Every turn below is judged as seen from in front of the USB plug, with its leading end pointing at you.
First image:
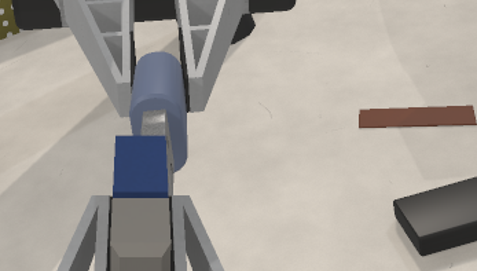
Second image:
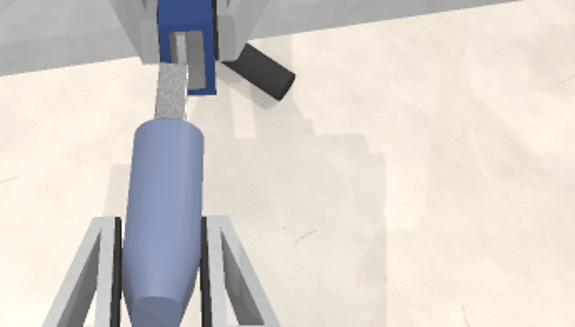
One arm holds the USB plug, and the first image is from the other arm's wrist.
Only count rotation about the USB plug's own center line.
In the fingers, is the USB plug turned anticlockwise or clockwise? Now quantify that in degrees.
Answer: Anticlockwise, 4°

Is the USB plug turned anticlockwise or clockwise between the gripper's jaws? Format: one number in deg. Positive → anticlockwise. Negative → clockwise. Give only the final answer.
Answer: 4
